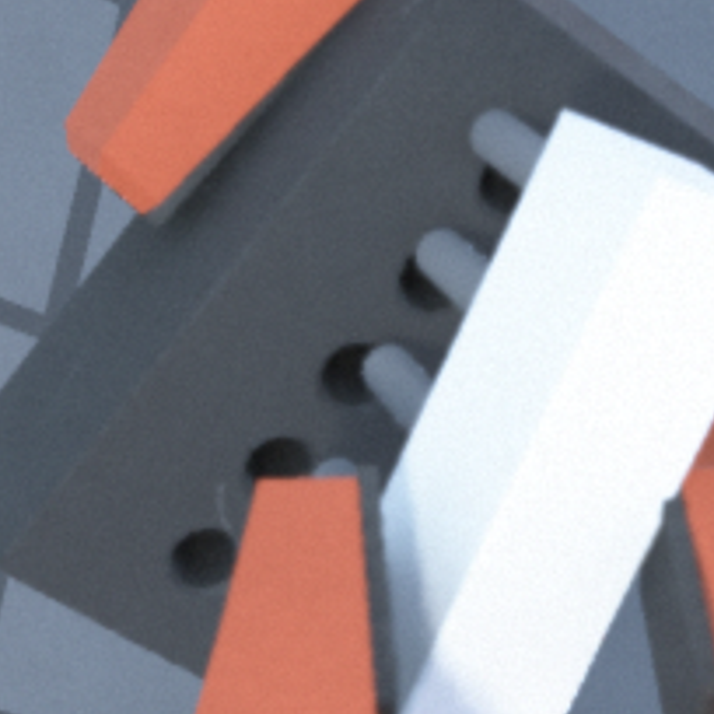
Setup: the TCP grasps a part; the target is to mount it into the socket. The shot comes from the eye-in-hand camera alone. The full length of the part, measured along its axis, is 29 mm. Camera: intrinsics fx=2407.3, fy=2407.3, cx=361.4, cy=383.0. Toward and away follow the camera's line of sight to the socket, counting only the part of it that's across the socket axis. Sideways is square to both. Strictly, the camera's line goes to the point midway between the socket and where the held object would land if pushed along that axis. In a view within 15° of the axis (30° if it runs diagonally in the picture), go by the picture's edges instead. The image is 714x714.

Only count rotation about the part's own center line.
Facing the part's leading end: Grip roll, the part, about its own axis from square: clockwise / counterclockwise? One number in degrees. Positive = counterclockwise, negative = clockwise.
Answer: 25.8
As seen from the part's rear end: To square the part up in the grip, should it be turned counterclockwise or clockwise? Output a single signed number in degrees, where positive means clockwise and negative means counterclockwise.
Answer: -25.8
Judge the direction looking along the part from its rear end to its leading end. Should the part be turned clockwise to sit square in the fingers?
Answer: no
